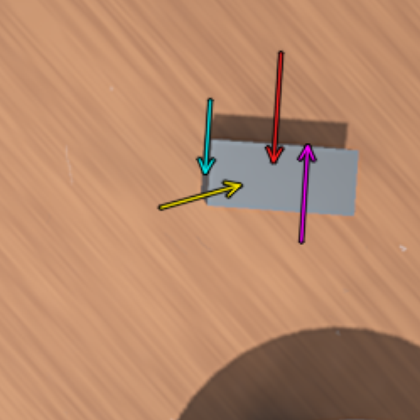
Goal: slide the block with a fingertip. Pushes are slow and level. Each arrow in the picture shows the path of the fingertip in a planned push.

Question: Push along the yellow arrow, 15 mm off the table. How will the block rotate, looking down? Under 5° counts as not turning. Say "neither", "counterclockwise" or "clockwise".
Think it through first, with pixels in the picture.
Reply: The push goes from (160, 207) to (239, 185).
In the picture, it goes mostly right.
The center of mass is at (273, 174).
The push's line passes through the center of mass.
Pushing right, through the center of mass, slides it with almost no turn.
Answer: neither
